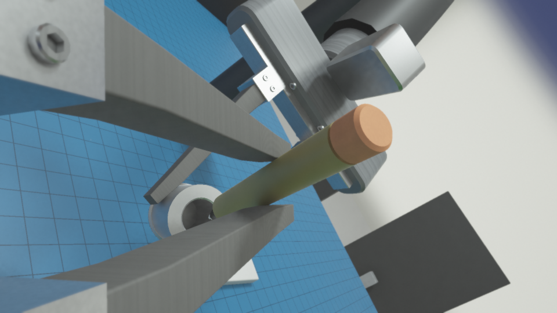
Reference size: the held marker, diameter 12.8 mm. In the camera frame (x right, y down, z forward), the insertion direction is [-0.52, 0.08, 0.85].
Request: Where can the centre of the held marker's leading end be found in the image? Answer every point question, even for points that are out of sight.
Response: [209, 217]

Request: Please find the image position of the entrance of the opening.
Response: [200, 217]

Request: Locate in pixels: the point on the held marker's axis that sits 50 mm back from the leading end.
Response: [259, 190]

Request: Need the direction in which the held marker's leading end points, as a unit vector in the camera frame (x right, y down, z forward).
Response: [-0.51, 0.33, 0.79]

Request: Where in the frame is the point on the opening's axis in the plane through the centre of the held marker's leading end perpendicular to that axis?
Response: [204, 217]

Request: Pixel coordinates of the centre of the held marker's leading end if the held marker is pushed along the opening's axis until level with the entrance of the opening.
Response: [206, 217]

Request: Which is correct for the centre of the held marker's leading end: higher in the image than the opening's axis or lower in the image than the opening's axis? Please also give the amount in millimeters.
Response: Higher, 0.6 mm

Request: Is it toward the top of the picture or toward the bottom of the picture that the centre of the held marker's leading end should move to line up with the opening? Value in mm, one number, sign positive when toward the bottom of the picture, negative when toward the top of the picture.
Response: +0.6

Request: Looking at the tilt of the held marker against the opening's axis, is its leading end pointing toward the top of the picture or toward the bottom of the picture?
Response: Down

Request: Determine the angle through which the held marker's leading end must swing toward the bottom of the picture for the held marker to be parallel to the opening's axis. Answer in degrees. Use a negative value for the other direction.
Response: -15

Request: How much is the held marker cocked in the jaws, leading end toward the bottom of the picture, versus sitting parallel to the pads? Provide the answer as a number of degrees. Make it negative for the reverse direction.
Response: +15

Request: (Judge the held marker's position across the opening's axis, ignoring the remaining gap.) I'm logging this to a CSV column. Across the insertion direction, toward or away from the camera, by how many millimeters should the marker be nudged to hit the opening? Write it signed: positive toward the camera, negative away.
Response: 2.7

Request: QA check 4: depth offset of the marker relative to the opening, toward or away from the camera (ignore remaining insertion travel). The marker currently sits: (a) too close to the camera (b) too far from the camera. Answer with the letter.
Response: b
